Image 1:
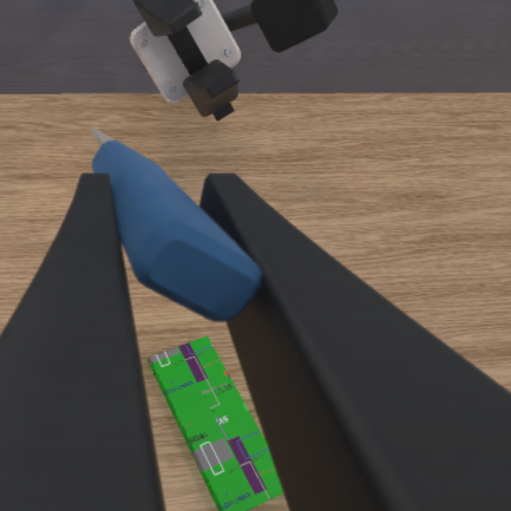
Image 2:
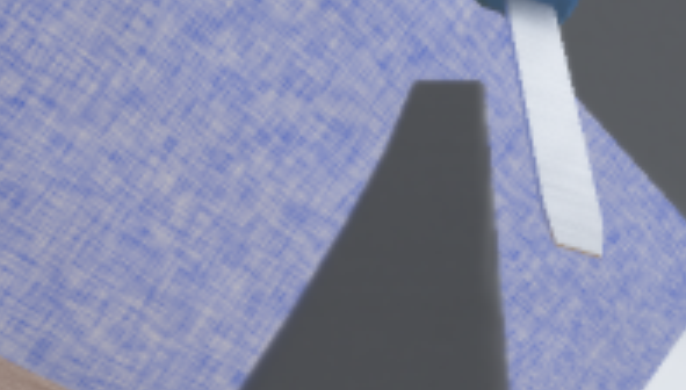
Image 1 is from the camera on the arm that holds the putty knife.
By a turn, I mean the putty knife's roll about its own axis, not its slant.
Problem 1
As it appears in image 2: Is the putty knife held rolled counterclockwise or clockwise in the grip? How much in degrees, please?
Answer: 30 degrees counterclockwise
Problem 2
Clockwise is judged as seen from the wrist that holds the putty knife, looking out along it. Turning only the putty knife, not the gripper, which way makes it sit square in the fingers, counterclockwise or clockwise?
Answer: counterclockwise
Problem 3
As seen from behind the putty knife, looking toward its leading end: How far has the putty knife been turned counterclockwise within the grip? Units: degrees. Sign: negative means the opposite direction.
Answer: -30
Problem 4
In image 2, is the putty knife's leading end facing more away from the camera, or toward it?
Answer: toward
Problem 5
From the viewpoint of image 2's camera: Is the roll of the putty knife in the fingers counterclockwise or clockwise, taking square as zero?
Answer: counterclockwise
